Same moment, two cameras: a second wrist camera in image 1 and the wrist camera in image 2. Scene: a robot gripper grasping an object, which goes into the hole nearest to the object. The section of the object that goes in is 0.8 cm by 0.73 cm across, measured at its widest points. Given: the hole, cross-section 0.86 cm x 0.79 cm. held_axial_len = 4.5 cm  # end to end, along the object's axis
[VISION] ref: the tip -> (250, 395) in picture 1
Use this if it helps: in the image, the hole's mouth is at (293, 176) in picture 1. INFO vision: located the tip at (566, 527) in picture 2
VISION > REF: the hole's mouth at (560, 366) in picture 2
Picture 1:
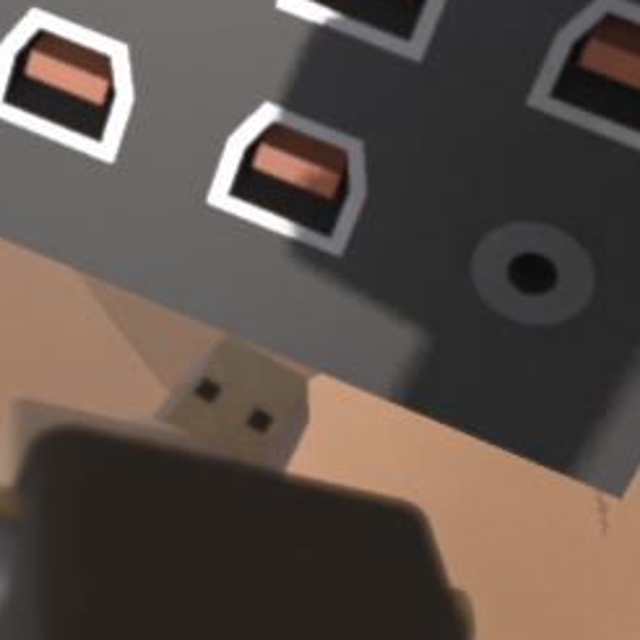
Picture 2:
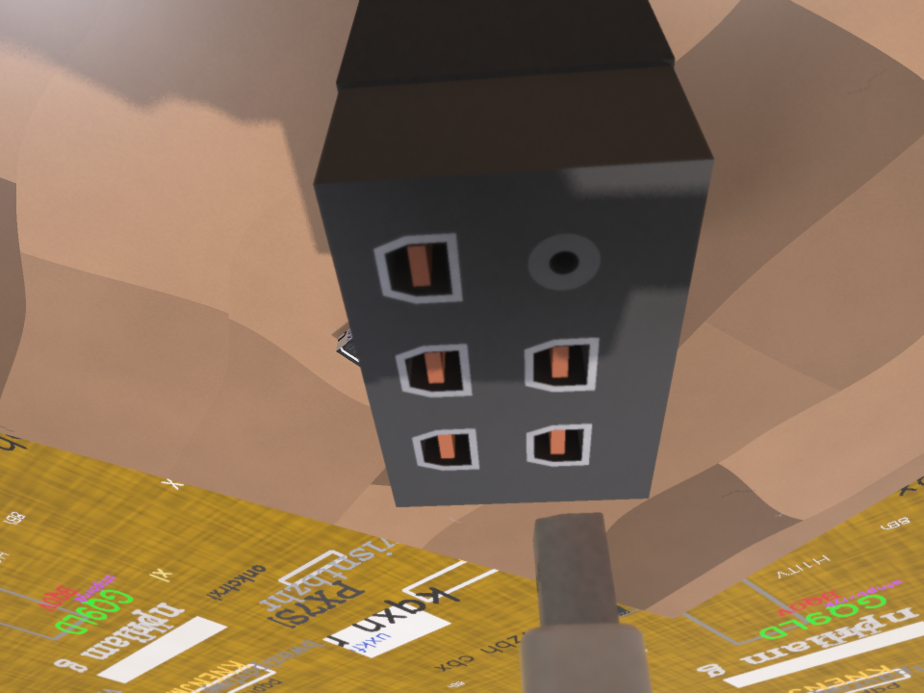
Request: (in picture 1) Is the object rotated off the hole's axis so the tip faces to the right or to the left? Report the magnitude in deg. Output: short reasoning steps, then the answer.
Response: Tip at (250, 395)
10 mm back along its center line: (185, 489)
If it were straight, that would be at (208, 497)
The difference has a component of 23.9 px to the left
At about 17.34 px/mm, that's 23.9 / 17.34 = 1.4 mm
Its tail end leans asin(1.4 / 10) = 8° that way, so its tip points to the right
Answer: Right, 8 deg
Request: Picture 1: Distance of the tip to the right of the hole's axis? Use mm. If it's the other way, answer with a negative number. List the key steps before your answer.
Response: Tip at (250, 395), hole at (293, 176)
Gap along the axis ≈ 27.9 mm
Pushed straight in, it lands at (342, 172)
Its miss has a component of 43.0 px to the right
Scale that way ≈ 13.46 px/mm
Offset = 43.0 / 13.46 = 3.2 mm
Answer: 3.2
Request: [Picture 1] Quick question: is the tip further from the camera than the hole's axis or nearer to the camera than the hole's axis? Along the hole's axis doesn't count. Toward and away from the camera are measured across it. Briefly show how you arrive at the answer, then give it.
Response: Picture 1: tip at (250, 395), hole at (293, 176)
Picture 2: tip at (566, 527), hole at (560, 366)
Let g be the gap along the axis, d the offset away from picture 1's camera, and s the offset to the right in picture 1
s ≈ 3.2 mm
In picture 1 it looks 13.5 mm out along the axis: 0.55 g + 0.84 d - 0.02 s = 13.5
In picture 2 it looks 18.2 mm out along the axis: 0.73 g + 0.09 d - 0.67 s = 18.2
Solving: g = 28.2 mm, d = -2.3 mm
Answer: Nearer
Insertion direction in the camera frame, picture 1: [0.30, -0.44, 0.85]
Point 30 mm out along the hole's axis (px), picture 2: (584, 557)
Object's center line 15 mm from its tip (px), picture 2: (582, 668)
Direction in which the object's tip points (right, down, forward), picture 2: [-0.02, -0.80, 0.60]
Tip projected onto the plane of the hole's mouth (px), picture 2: (547, 351)
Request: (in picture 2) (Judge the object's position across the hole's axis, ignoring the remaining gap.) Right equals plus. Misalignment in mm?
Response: -1.6 mm
